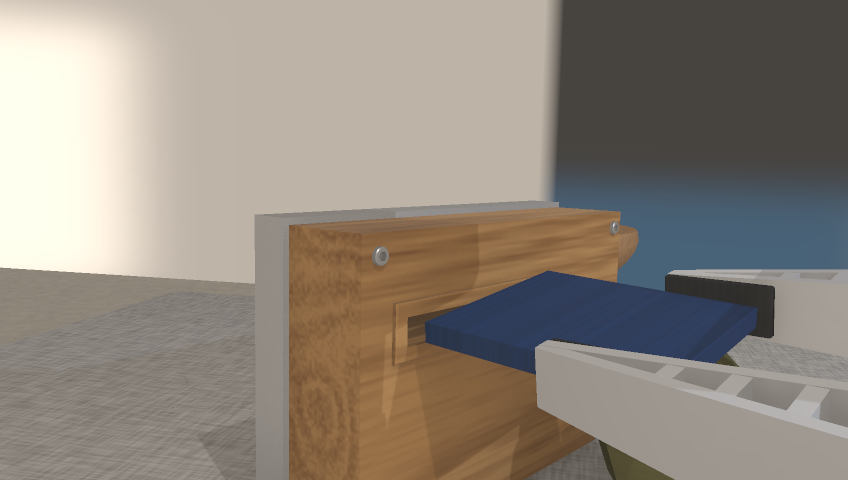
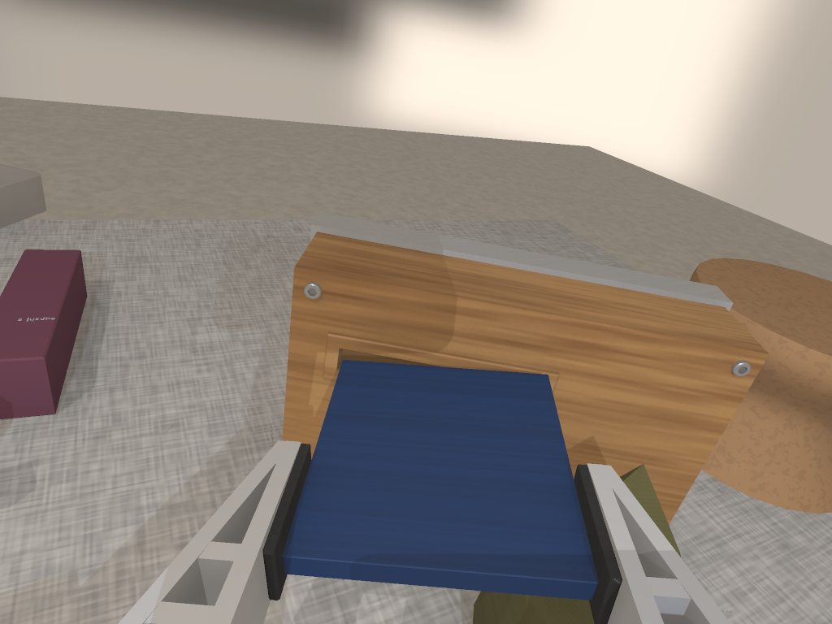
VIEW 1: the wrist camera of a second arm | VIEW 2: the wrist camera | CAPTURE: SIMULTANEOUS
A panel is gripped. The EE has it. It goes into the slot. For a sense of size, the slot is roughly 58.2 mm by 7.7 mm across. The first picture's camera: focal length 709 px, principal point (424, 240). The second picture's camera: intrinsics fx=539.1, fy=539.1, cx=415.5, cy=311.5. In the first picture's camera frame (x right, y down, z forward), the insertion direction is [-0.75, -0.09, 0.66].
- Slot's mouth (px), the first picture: (479, 315)
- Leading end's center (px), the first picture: (492, 302)
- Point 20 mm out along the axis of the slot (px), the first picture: (540, 327)
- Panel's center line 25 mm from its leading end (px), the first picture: (573, 320)
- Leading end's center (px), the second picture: (444, 374)
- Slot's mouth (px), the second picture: (438, 377)
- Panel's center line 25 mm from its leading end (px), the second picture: (442, 439)
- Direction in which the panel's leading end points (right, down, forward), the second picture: [0.06, -0.51, 0.86]
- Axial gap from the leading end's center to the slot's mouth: 4 mm
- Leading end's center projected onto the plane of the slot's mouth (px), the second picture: (444, 366)
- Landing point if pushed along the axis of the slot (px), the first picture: (481, 300)
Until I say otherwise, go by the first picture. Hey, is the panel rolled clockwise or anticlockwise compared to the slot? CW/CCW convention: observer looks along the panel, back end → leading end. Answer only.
Anticlockwise
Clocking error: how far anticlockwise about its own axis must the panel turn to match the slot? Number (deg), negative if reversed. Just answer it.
-7
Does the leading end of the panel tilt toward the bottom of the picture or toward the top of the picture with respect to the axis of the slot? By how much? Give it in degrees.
2 deg up
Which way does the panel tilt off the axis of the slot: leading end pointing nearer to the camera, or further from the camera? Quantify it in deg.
1 deg nearer
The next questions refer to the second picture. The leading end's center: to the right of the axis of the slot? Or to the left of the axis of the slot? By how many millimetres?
1 mm right
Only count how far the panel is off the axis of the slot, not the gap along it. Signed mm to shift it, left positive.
1 mm
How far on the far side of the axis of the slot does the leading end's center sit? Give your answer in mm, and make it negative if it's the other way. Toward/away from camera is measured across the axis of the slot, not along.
-4
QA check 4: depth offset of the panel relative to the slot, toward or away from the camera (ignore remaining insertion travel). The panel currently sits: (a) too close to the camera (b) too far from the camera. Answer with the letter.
a
